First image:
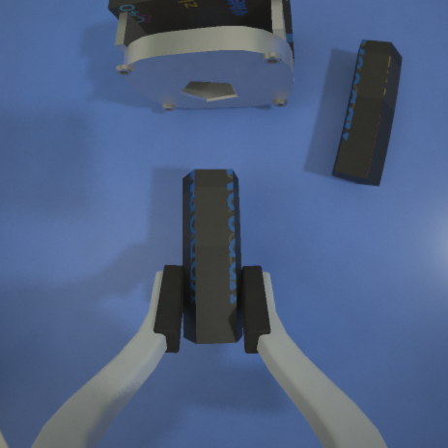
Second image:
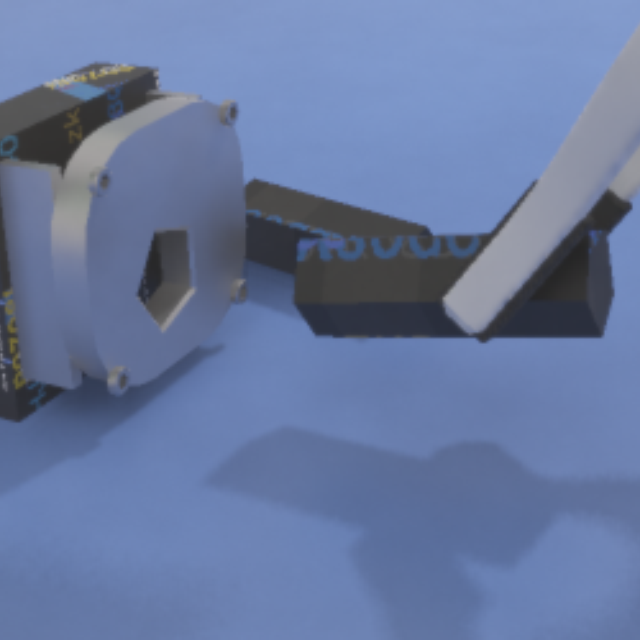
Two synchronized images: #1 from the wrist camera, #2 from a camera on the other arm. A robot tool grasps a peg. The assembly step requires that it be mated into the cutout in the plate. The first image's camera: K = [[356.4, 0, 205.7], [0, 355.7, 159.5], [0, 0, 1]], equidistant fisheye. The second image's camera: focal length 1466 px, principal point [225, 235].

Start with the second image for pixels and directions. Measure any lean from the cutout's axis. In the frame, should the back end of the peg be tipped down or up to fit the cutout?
down

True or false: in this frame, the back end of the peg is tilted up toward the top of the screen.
True

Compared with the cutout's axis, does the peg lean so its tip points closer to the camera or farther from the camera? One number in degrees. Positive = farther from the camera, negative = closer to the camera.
-1

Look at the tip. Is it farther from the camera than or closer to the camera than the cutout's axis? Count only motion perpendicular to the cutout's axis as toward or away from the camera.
Farther

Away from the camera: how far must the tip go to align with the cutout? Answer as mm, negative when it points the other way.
-1
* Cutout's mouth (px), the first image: [209, 91]
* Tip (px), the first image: [211, 176]
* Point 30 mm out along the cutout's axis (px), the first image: [205, 175]
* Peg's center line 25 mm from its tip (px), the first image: [212, 252]
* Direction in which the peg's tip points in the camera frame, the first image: [-0.02, -0.95, 0.32]
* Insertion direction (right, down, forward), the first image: [0.04, -0.99, 0.16]
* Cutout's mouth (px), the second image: [169, 274]
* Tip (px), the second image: [314, 282]
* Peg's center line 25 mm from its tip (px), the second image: [443, 281]
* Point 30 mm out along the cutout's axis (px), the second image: [306, 299]
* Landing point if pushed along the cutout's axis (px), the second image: [175, 258]
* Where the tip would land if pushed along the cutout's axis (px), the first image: [214, 88]

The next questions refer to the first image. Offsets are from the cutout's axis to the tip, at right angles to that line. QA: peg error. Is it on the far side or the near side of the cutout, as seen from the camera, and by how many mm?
Near side, 3 mm

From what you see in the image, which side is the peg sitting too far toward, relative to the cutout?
The right
